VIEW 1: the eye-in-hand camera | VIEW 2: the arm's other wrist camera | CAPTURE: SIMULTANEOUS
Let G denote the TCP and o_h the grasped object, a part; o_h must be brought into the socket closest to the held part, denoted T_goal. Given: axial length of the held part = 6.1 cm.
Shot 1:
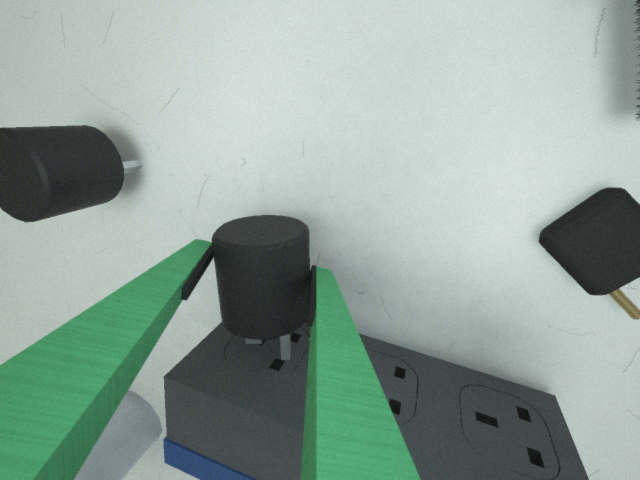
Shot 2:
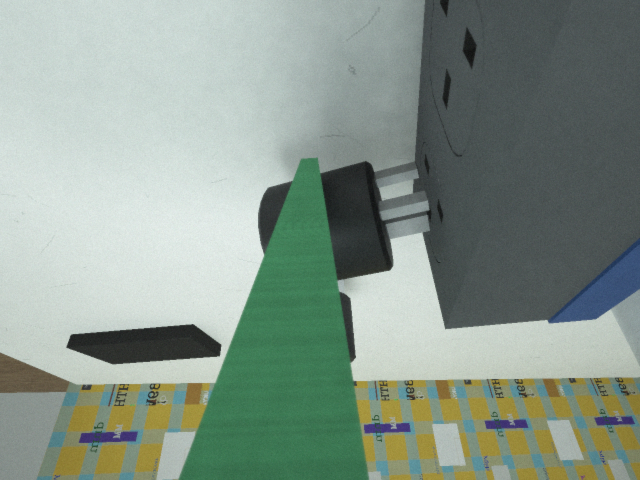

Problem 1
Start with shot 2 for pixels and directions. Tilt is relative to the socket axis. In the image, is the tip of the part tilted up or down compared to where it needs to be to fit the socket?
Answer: up

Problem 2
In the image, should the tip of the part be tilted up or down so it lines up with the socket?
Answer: down

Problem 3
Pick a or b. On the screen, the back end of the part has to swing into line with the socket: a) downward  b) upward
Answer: b

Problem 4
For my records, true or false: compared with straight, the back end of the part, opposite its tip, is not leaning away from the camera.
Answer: False
